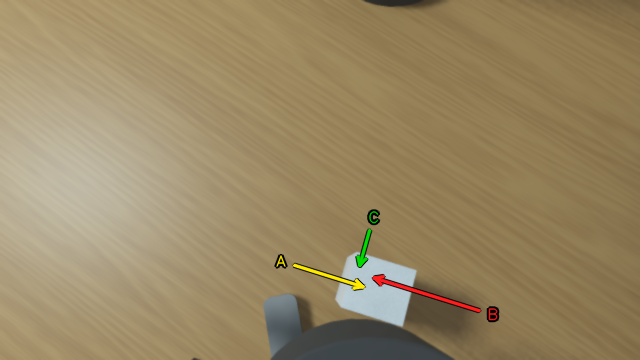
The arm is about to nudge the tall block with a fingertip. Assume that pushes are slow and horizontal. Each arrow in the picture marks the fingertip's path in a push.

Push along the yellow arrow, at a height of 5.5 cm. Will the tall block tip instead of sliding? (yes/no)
yes
